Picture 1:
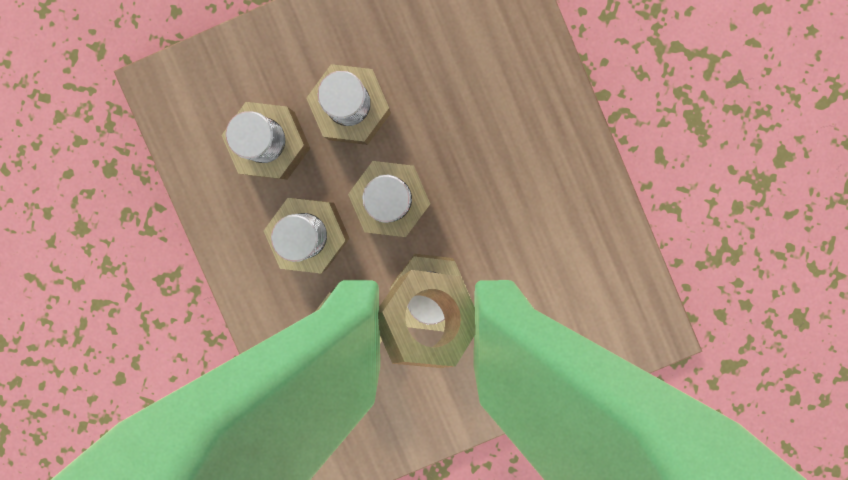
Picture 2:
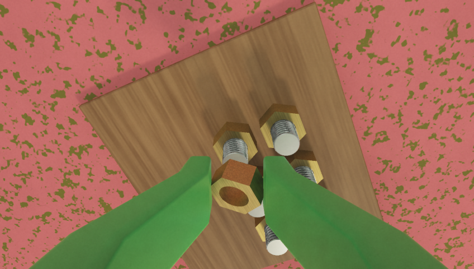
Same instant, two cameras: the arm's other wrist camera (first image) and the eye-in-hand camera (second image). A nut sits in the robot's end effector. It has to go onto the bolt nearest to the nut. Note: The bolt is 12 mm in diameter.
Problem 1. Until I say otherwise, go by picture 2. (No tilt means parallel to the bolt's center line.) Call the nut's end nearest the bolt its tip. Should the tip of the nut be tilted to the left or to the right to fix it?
The tip should be tilted to the left.
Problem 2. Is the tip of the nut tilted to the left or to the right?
The tip is tilted to the right.
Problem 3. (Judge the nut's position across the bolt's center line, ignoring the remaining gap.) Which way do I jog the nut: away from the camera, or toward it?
away
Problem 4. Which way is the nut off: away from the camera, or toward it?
toward
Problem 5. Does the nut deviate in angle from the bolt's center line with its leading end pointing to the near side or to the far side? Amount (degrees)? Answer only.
16° to the near side
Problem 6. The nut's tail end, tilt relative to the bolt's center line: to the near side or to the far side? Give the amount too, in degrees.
16° to the far side
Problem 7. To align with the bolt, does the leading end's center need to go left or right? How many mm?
2.7 mm left
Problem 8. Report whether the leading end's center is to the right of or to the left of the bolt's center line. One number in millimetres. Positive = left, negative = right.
-2.7
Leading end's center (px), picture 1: [419, 322]
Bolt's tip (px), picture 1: [430, 301]
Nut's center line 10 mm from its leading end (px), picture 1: [433, 317]
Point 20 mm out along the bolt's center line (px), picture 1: [431, 315]
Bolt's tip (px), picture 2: [235, 163]
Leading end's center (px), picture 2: [241, 177]
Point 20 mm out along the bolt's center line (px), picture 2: [235, 190]
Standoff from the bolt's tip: 14.4 mm
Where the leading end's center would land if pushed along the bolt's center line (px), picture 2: [241, 159]
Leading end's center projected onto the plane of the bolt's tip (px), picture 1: [419, 311]
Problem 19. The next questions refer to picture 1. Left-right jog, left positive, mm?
-2.6 mm
